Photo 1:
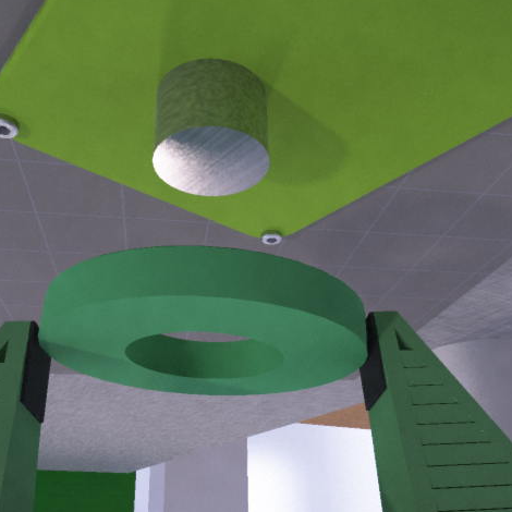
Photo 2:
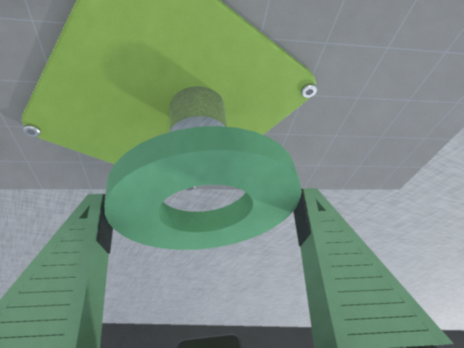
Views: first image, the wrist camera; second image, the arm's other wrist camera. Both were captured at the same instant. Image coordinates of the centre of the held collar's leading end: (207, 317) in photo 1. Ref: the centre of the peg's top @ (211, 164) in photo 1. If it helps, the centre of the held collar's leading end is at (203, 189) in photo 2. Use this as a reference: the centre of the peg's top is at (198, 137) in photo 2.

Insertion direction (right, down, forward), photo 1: [-0.02, -0.91, 0.40]
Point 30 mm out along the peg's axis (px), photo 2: (202, 201)
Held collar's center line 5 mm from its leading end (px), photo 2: (205, 202)
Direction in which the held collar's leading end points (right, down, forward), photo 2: [-0.13, -0.81, 0.57]
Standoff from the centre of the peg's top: 30.1 mm
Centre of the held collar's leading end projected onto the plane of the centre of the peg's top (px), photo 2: (200, 122)
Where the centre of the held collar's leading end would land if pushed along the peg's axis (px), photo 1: (208, 187)
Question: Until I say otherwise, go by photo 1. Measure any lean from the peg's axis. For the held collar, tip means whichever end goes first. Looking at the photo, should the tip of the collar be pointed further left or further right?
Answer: It should be pointed further left.
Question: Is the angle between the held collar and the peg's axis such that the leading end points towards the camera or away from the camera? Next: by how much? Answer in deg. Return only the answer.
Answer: 0.1° away
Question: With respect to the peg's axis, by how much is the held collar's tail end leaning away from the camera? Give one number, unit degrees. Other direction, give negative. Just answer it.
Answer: -0.1
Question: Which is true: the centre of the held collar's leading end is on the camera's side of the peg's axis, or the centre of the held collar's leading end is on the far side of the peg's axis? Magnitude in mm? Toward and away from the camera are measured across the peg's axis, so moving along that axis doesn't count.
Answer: 8.5 mm to the far side
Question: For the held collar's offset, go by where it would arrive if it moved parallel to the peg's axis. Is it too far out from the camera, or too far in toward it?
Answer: Too far out from the camera, 8.5 mm.
